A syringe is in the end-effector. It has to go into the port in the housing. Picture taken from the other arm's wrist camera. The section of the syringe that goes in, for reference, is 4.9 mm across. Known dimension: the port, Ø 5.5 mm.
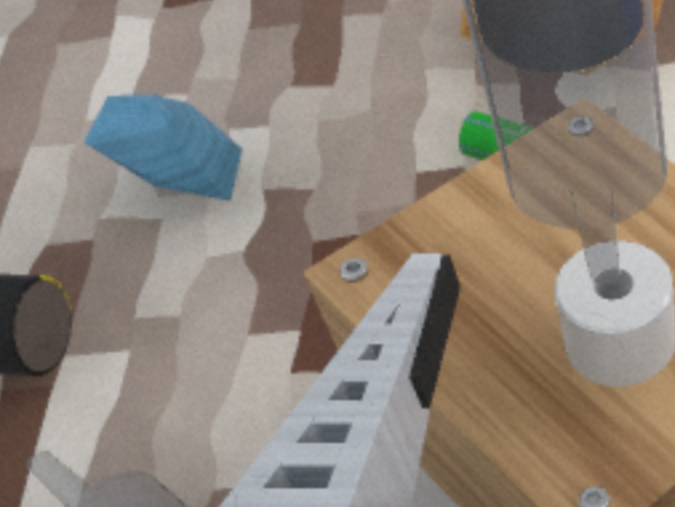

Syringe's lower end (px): (604, 272)
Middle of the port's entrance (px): (613, 283)
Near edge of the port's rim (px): (615, 299)
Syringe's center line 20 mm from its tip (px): (585, 160)
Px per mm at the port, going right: 7.4
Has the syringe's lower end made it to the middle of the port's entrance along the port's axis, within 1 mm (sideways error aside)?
No
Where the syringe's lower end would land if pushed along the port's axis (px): (610, 314)
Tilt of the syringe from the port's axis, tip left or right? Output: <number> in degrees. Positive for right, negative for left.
1
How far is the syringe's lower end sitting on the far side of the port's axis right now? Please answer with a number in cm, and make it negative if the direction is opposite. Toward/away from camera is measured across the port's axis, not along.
-0.52
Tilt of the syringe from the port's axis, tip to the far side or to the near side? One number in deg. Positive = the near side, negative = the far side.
2
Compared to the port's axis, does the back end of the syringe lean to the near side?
No
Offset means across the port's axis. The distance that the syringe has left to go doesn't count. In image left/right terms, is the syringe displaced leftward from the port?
Yes
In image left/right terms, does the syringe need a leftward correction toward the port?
No
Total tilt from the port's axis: 2 degrees
